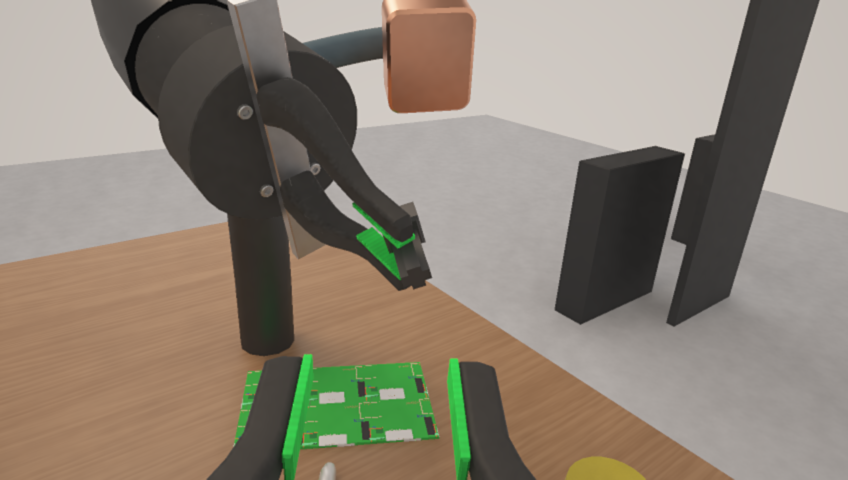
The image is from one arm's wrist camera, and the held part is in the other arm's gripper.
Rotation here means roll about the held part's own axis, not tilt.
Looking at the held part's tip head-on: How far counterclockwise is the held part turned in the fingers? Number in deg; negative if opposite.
11
